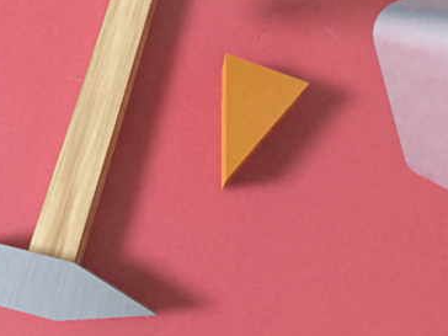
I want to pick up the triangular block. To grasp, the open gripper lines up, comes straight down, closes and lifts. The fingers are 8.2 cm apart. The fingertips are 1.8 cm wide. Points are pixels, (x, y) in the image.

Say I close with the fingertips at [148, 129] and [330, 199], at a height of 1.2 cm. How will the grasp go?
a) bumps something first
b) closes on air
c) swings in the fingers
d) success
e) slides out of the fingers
d
